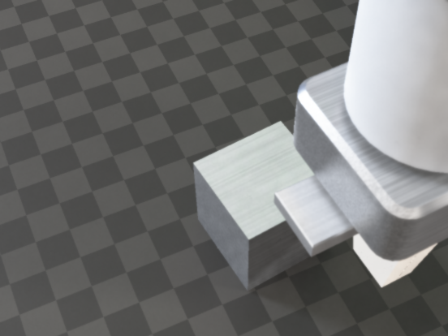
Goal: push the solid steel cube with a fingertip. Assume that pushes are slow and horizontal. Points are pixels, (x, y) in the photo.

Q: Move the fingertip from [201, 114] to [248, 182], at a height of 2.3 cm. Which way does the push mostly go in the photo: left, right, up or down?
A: down

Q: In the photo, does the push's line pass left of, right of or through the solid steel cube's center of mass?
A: Through it

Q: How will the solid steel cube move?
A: It slides along with almost no turn.
